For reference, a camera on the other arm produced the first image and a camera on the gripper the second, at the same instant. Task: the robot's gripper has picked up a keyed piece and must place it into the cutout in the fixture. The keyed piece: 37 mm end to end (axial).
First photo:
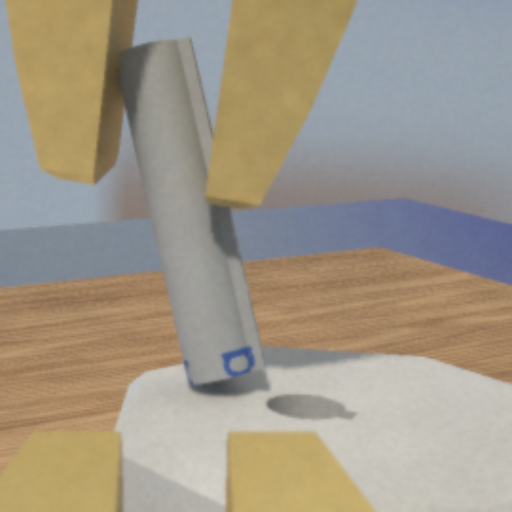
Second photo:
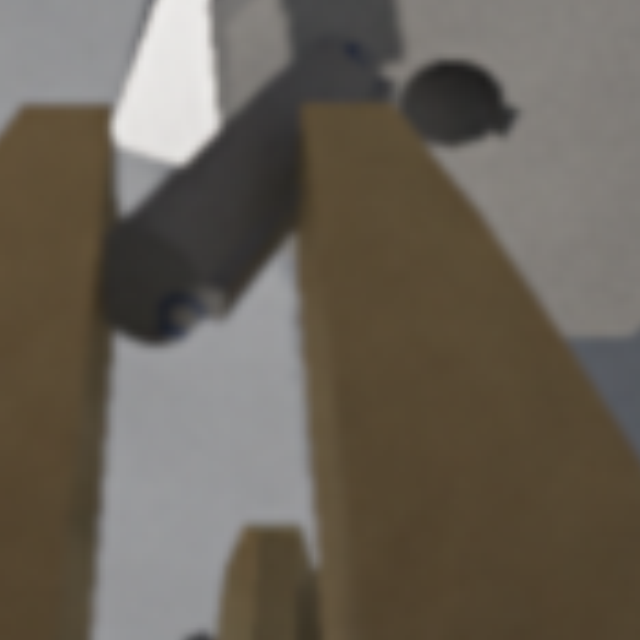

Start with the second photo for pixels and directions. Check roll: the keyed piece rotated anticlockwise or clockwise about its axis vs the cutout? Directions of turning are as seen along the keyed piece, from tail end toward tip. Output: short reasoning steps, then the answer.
Across its tip, its midline runs from (286, 69) to (389, 89)
Matched to the cutout, that would run from (290, 55) to (385, 104)
So it's rolled about 18° anticlockwise
=> Anticlockwise

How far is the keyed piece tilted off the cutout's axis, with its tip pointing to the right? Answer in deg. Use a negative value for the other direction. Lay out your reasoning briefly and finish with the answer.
Tip at (337, 79)
30 mm back along its center line: (192, 234)
If it were straight, that would be at (334, 333)
The difference has a component of 133.6 px to the left
At about 15.97 px/mm, that's 133.6 / 15.97 = 8.4 mm
Its tail end leans asin(8.4 / 30) = 16° that way, so its tip points to the right
=> 16

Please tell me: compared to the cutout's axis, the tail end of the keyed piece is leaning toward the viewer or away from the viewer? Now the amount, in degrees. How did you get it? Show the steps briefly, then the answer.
Tip at (337, 79)
30 mm back along its center line: (192, 234)
If it were straight, that would be at (334, 333)
The difference has a component of 82.5 px toward the viewer
At about 12.51 px/mm, that's 82.5 / 12.51 = 6.6 mm
Its tail end leans asin(6.6 / 30) = 13° that way, so its tip points away from the viewer
=> Toward, 13 degrees

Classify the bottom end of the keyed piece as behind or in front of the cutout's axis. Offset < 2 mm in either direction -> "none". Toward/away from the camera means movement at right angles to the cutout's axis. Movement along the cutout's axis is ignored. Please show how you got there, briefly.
The second photo: tip at (337, 79), cutout at (451, 104)
The first photo: tip at (221, 376), cutout at (306, 405)
Let g be the gap along the axis, d the offset away from the second photo's camera, and s the offset to the right in the second photo
s ≈ -9.2 mm
In the second photo it looks -3.0 mm out along the axis: 0.55 g + 0.83 d + 0.06 s = -3.0
In the first photo it looks 2.4 mm out along the axis: 0.95 g - 0.32 d + 0.03 s = 2.4
Solving: g = 1.5 mm, d = -3.9 mm
=> In front

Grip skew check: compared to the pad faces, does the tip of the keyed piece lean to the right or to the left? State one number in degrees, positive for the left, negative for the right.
-23
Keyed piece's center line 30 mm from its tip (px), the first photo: (161, 113)
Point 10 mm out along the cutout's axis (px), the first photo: (313, 316)
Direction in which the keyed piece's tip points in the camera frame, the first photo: [0.22, 0.97, 0.01]
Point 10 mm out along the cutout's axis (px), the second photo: (460, 175)
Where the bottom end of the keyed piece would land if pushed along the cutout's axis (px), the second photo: (337, 69)
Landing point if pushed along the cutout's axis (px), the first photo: (221, 389)

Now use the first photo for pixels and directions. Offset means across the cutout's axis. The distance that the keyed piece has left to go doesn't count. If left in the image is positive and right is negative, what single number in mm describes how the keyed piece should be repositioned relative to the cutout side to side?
-9.4 mm

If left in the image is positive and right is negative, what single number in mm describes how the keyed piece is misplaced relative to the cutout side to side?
+9.4 mm
